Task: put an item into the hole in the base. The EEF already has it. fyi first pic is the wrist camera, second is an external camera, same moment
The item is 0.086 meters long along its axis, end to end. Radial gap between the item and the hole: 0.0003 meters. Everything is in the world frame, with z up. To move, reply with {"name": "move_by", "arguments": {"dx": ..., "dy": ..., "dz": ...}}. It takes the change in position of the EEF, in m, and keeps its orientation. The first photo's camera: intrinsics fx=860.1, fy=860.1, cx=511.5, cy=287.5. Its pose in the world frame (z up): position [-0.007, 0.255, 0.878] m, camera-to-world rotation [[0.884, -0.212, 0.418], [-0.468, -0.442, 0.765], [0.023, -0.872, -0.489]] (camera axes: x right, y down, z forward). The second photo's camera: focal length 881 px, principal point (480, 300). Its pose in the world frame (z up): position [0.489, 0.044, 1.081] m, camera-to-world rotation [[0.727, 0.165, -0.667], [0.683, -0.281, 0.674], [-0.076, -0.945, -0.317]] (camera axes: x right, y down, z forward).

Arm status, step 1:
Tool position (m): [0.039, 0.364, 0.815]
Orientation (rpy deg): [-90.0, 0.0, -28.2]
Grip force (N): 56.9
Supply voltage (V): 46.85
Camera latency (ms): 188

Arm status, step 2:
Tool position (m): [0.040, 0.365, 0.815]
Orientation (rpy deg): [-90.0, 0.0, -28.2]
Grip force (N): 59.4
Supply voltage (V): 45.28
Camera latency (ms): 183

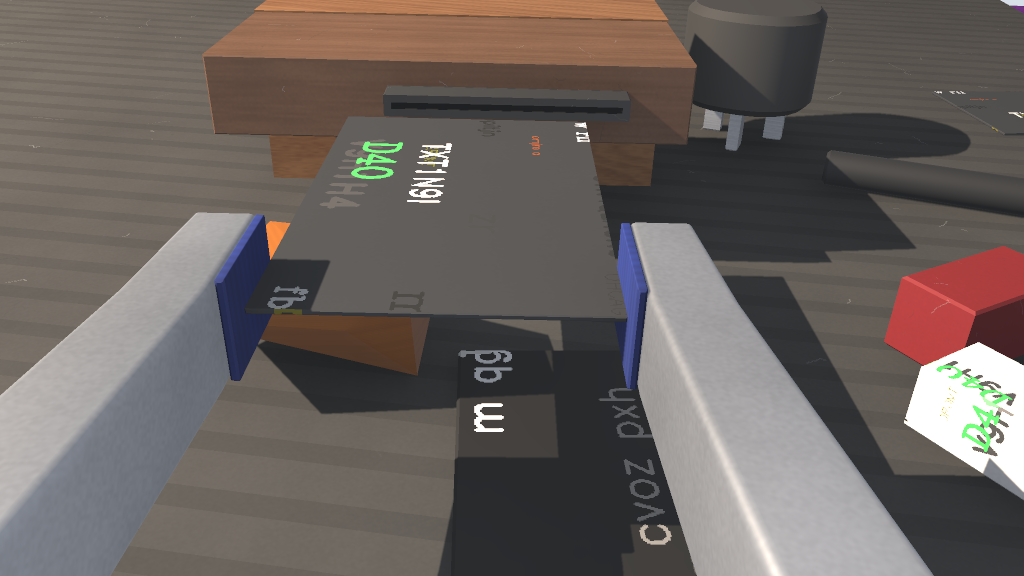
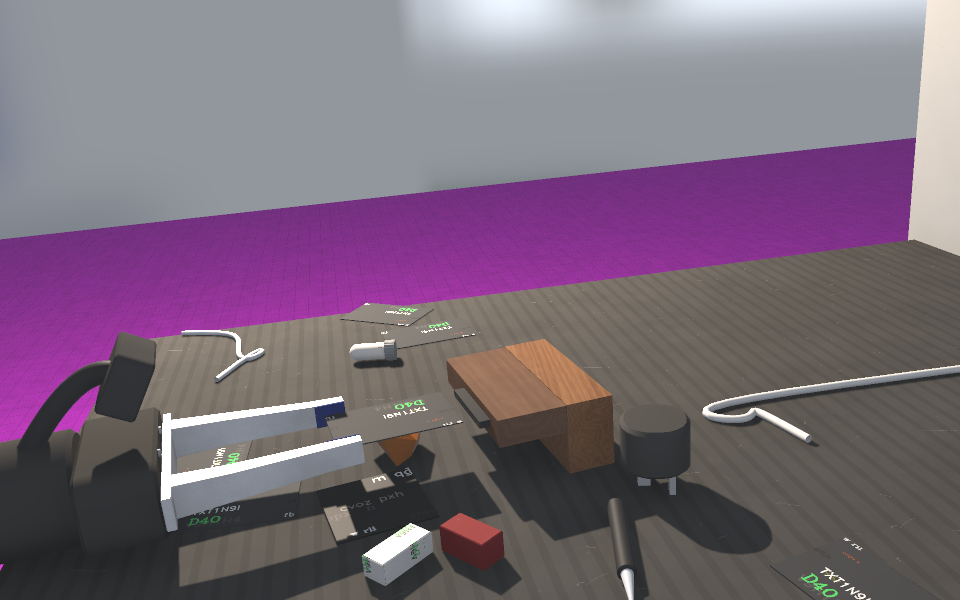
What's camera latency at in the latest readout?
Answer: 183 ms
